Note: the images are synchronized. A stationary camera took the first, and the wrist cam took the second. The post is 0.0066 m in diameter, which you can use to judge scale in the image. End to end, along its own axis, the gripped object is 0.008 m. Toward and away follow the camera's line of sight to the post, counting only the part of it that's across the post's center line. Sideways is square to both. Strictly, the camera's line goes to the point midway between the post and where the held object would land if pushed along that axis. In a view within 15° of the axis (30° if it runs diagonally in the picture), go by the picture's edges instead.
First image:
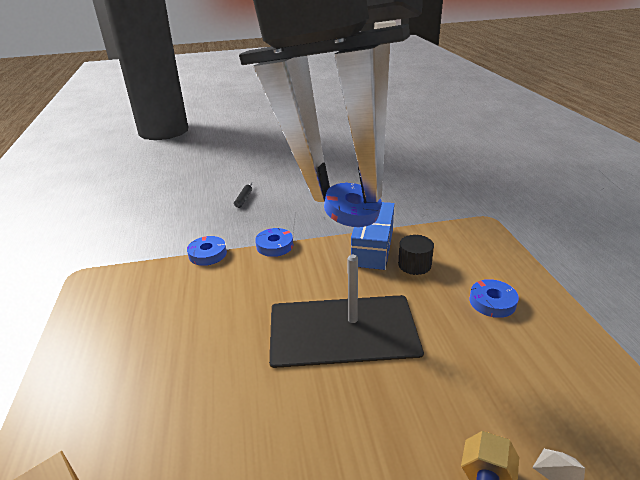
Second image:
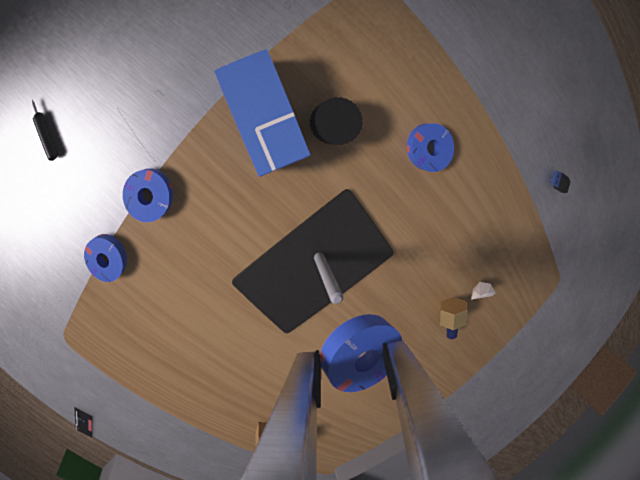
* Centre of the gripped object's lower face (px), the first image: (351, 210)
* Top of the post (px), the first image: (352, 256)
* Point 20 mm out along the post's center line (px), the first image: (353, 229)
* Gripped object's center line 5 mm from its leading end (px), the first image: (352, 203)
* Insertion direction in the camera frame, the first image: [0.04, 0.83, 0.56]
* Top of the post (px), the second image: (337, 299)
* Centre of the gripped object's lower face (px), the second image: (357, 348)
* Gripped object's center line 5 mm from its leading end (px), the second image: (363, 355)
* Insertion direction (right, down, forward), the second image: [-0.17, -0.33, 0.93]
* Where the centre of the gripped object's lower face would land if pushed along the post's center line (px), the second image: (337, 304)
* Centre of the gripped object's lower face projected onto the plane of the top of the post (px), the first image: (351, 258)
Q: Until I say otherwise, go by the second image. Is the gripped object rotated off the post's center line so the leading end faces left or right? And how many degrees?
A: Left, 12°
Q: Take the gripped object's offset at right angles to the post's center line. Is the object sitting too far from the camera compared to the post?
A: Yes
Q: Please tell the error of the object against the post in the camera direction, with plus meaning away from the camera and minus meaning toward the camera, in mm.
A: +2.4 mm
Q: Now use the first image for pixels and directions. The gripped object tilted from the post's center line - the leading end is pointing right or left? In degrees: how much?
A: Left, 11°
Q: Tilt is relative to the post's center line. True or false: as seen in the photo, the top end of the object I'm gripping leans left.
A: False
